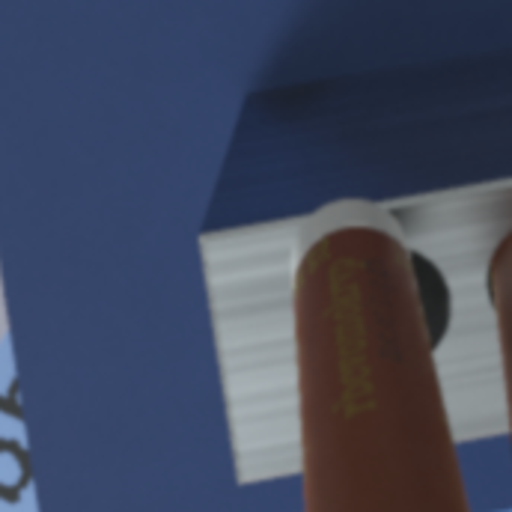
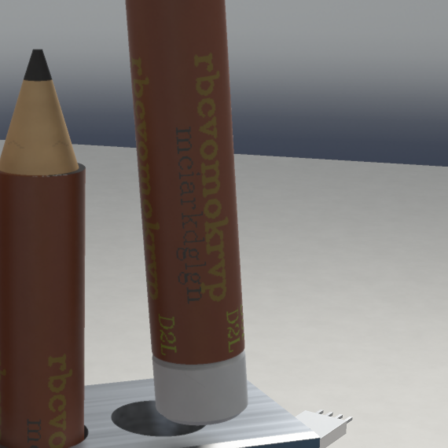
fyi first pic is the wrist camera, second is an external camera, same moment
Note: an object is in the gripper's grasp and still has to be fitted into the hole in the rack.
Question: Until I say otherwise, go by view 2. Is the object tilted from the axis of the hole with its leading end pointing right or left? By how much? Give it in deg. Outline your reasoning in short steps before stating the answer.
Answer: Leading end at (202, 409)
50 mm back along its center line: (181, 98)
If it were straight, that would be at (210, 97)
The difference has a component of 29.2 px left
At about 6.69 px/mm, that's 29.2 / 6.69 = 4.4 mm
Its rear end leans asin(4.4 / 50) = 5° that way, so its leading end points right
=> 5° right

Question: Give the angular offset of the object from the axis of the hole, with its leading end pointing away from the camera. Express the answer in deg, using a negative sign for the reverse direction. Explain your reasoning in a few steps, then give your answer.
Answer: Leading end at (202, 409)
50 mm back along its center line: (181, 98)
If it were straight, that would be at (210, 97)
The difference has a component of 0.7 px toward the camera
At about 0.91 px/mm, that's 0.7 / 0.91 = 0.8 mm
Its rear end leans asin(0.8 / 50) = 1° that way, so its leading end points away from the camera
=> 1

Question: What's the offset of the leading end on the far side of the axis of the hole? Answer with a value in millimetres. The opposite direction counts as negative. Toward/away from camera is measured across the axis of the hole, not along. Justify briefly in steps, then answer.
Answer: View 2: leading end at (202, 409), hole at (159, 417)
View 1: leading end at (349, 254), hole at (389, 308)
Let g be the gap along the axis, d the offset away from view 2's camera, and s the offset to the right in view 2
s ≈ 6.9 mm
In view 2 it looks 1.5 mm out along the axis: 0.93 g + 0.37 d - 0.01 s = 1.5
In view 1 it looks -6.3 mm out along the axis: 0.38 g + 0.91 d - 0.19 s = -6.3
Solving: g = 4.6 mm, d = -7.4 mm
=> -7.4

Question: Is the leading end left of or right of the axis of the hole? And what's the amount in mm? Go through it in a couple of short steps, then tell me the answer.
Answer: Leading end at (202, 409), hole at (159, 417)
Gap along the axis ≈ 4.6 mm
Pushed straight in, it lands at (201, 436)
Its miss has a component of 42.5 px right
Scale that way ≈ 6.17 px/mm
Offset = 42.5 / 6.17 = 6.9 mm
=> 6.9 mm right
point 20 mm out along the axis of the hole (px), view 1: (387, 377)
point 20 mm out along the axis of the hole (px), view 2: (161, 302)
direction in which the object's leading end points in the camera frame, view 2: [0.09, 0.97, 0.23]
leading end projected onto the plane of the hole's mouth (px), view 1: (350, 241)

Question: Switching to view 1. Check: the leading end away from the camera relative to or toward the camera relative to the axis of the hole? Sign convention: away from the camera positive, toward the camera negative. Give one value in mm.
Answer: -8.5

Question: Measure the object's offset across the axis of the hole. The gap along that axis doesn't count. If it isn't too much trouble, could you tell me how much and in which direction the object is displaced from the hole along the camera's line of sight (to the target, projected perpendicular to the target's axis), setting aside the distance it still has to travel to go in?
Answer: 8.5 mm toward the camera
